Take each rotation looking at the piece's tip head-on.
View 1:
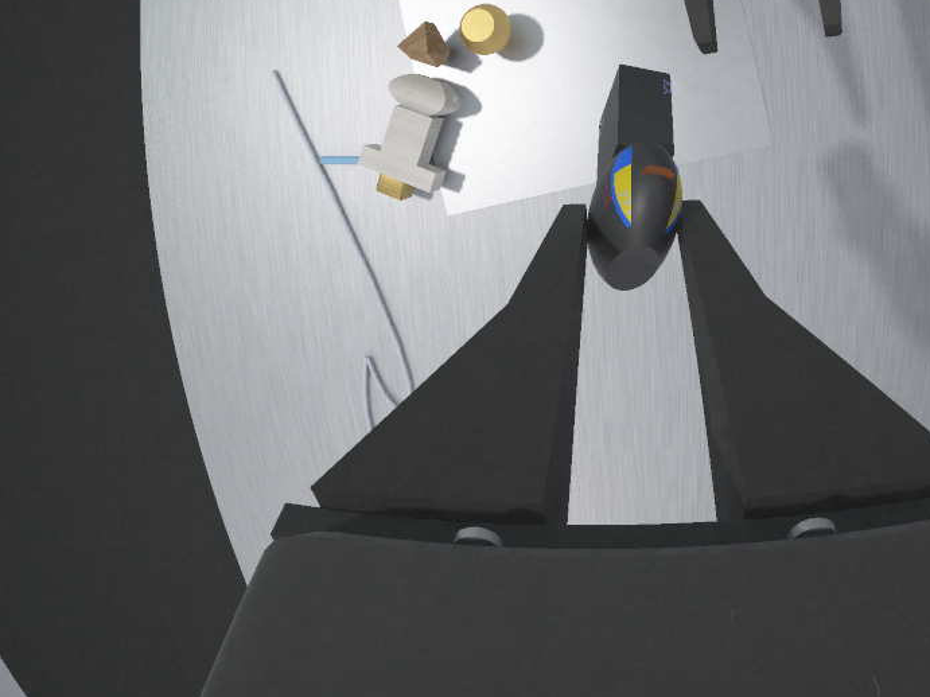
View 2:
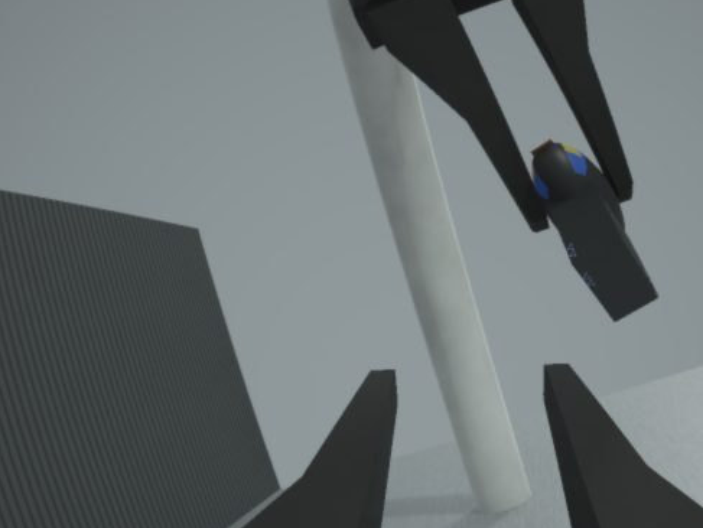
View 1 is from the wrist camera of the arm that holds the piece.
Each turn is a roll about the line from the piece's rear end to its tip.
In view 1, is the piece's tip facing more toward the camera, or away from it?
Away

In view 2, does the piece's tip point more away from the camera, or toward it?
Toward

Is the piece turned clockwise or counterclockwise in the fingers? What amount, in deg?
Counterclockwise, 16 degrees
